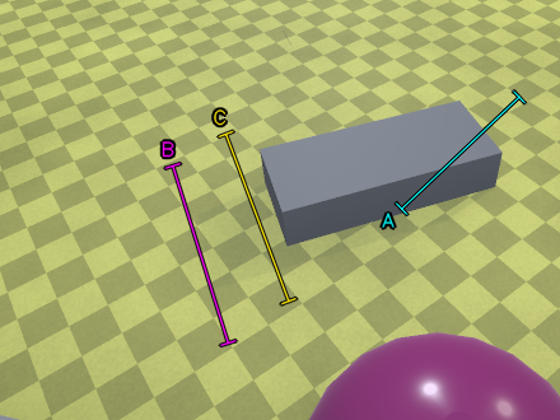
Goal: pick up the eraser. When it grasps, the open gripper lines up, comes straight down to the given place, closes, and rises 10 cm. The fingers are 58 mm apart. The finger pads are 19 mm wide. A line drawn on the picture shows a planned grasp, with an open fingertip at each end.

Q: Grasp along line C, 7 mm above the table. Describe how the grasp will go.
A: It's held firmly, and lifts cleanly.
